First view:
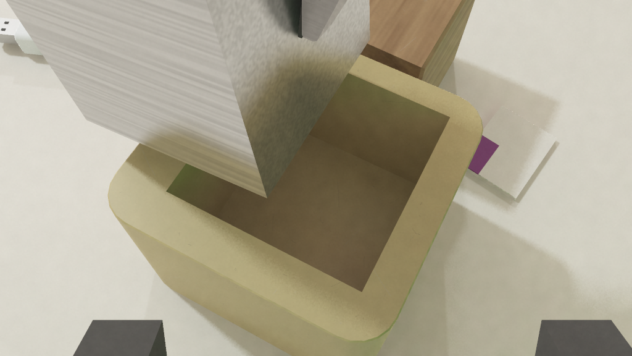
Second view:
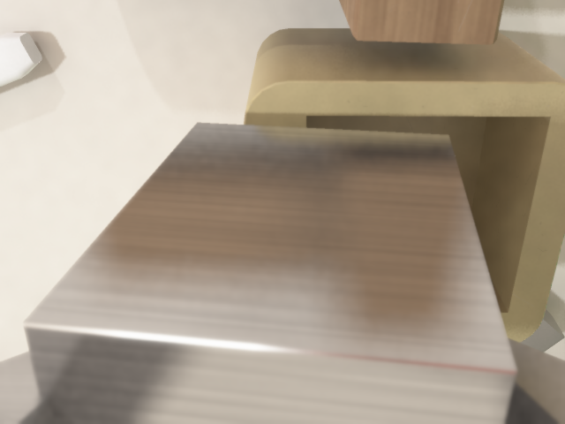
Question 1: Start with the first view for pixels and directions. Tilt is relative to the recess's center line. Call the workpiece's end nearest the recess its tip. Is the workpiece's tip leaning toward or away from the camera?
It's leaning toward the camera.

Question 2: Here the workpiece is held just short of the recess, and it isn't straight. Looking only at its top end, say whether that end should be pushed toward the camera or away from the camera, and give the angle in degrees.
Toward the camera, 6°

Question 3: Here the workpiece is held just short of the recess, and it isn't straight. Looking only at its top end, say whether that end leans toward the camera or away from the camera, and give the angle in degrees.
Away from the camera, 6°

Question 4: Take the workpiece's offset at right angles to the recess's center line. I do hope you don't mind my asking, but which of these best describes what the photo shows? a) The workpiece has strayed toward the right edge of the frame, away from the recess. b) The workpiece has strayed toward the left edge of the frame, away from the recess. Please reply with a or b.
b

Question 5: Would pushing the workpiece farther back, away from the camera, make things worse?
Yes

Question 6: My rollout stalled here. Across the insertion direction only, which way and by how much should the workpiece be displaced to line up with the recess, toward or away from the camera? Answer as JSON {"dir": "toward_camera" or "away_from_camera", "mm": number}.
{"dir": "toward_camera", "mm": 16.4}

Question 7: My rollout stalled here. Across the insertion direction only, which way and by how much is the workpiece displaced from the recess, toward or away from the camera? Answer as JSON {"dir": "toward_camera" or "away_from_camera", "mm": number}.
{"dir": "away_from_camera", "mm": 16.4}

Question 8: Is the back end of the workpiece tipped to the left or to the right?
left
